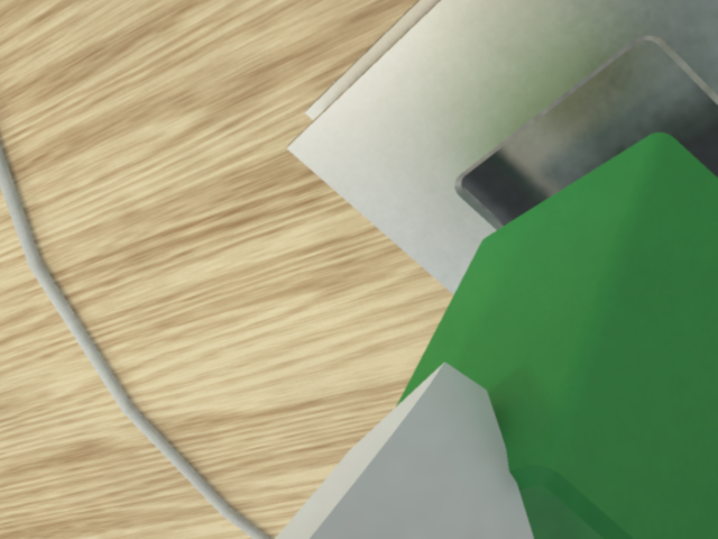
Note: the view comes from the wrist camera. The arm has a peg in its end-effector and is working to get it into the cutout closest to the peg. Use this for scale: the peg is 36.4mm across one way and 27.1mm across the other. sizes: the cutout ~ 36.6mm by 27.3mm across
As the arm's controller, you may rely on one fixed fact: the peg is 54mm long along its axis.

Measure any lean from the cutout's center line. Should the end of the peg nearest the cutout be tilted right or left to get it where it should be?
left
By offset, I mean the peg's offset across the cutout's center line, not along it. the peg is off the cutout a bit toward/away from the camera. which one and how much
away, 5.2 mm
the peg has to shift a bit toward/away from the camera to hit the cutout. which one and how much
toward, 5.2 mm
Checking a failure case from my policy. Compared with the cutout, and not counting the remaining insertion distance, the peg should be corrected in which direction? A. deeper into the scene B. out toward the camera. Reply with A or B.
B
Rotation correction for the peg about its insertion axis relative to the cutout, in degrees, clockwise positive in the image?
+4
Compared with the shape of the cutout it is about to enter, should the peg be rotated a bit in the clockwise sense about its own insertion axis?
Yes
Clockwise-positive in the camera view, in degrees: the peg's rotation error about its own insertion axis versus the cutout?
-4°
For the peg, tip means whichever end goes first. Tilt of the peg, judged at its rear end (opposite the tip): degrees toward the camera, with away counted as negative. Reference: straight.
-4°
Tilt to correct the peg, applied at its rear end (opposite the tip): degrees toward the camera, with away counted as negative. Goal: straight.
4°
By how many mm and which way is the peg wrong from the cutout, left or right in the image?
1.7 mm right
